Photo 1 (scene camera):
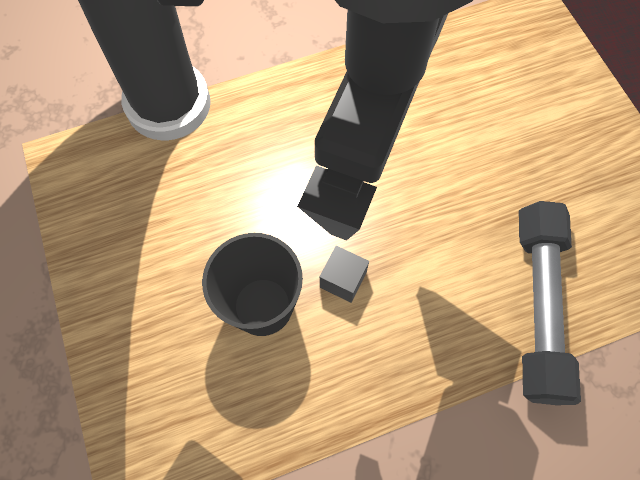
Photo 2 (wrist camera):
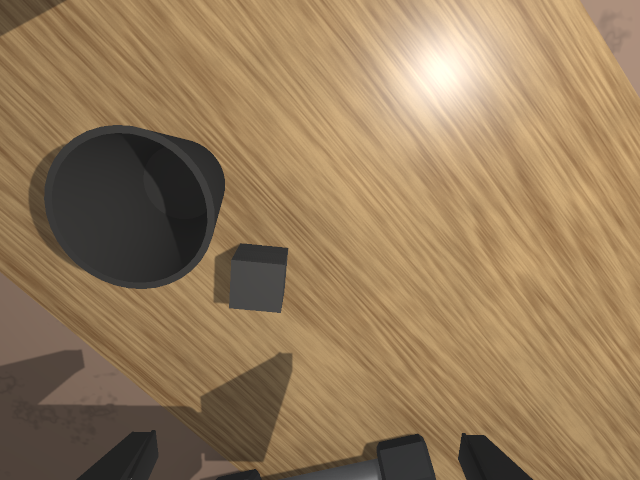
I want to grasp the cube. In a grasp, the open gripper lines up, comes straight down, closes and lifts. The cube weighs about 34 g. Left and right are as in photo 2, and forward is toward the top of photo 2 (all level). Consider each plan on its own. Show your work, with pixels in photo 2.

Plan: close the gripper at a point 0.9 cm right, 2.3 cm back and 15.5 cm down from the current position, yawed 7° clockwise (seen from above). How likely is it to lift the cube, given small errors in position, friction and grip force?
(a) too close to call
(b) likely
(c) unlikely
Open fingertips: (253, 294) and (397, 311)
Their height above the table: 0.7 cm
Way in: a finger hits the cube at (248, 303).
Answer: c

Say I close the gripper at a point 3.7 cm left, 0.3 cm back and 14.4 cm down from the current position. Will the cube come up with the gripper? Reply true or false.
Open fingertips: (179, 282) and (333, 284)
Their height above the table: 1.8 cm
Way in: clear.
The fingers overlap it by 1.5 cm from their tips.
Width at the pads: 3.3 cm
Once gripped, the pads press on it about 5° from head-on.
Weight: about 34 g
Center of mass: (259, 276), 0.4 cm horizontally from the middle of where it's gripped
The pads can hold that.
Answer: true

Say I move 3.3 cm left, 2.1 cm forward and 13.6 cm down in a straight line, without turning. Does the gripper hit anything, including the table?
Path of the gripper's tip: (309, 444) to (260, 253)
Height above the table: 16.2 cm to 2.6 cm
After 9.4 cm, a finger hits the cup at (145, 288).
Answer: Yes

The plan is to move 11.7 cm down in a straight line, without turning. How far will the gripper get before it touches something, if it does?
Path of the gripper's tip: (309, 444) to (312, 296)
Height above the table: 16.2 cm to 4.5 cm
Nothing is in the way.
Answer: All the way

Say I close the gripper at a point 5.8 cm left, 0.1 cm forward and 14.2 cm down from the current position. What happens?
Open fingertips: (146, 278) and (302, 281)
Their height above the table: 2.1 cm
Way in: clear.
The fingers overlap it by 1.3 cm from their tips.
Width at the pads: 3.2 cm
Once gripped, the pads press on it head-on.
Weight: about 34 g
Center of mass: (259, 276), 0.1 cm horizontally from the middle of where it's gripped
The pads can hold that.
Answer: It's held firmly, and lifts cleanly.

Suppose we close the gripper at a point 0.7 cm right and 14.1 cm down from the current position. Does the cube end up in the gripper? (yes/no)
Open fingertips: (244, 279) and (399, 281)
Their height above the table: 2.2 cm
Way in: a finger hits the cube at (240, 278).
Answer: no

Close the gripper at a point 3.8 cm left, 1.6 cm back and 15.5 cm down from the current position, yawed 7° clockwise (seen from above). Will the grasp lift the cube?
Open fingertips: (184, 285) and (330, 303)
Their height above the table: 0.8 cm
Way in: clear.
The fingers overlap it by 2.6 cm from their tips.
Width at the pads: 3.3 cm
Once gripped, the pads press on it head-on.
Weight: about 34 g
Center of mass: (259, 276), 1.6 cm horizontally from the middle of where it's gripped
The pads can hold that.
Answer: Yes

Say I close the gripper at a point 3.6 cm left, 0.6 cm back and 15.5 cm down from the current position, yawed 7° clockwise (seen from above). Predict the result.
Open fingertips: (186, 271) and (333, 290)
Their height above the table: 0.7 cm
Way in: clear.
The fingers overlap it by 2.6 cm from their tips.
Width at the pads: 3.3 cm
Once gripped, the pads press on it head-on.
Weight: about 34 g
Center of mass: (259, 276), 0.7 cm horizontally from the middle of where it's gripped
The pads can hold that.
Answer: It's held firmly, and lifts cleanly.
